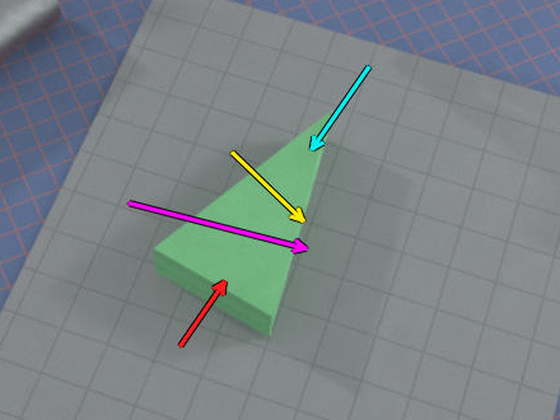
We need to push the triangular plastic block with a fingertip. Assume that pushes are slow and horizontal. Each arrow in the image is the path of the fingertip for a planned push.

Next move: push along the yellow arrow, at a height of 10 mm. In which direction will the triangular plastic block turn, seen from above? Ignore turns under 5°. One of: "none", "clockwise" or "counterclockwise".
clockwise
